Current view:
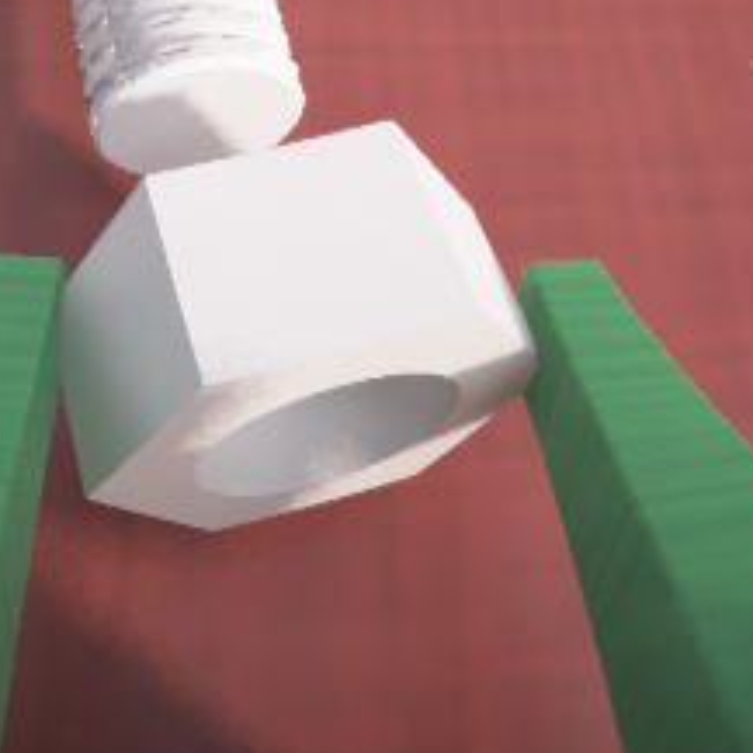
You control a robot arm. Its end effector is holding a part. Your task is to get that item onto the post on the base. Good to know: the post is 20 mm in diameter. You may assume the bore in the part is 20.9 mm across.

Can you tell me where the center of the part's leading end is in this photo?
[265, 259]

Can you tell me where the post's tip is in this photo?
[200, 127]

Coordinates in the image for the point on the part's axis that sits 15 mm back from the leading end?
[321, 417]

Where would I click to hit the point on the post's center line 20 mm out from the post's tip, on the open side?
[247, 332]

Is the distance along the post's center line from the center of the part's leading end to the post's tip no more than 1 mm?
no

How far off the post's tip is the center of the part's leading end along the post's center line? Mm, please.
14 mm

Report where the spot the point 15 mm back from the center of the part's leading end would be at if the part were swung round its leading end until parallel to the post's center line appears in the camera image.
[307, 427]

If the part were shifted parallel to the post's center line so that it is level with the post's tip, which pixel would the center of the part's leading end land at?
[231, 121]

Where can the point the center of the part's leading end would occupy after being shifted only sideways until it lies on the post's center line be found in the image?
[232, 266]

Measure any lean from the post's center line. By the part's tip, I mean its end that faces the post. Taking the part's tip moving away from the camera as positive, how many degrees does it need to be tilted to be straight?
-6°

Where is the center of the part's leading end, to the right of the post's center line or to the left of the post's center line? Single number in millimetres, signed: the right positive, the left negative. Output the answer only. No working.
3

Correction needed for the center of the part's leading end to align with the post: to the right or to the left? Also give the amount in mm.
left, 3 mm

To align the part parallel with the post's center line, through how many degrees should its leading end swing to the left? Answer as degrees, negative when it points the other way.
-4

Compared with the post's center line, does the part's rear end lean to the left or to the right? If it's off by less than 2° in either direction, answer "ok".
right

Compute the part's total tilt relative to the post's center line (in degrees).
8°
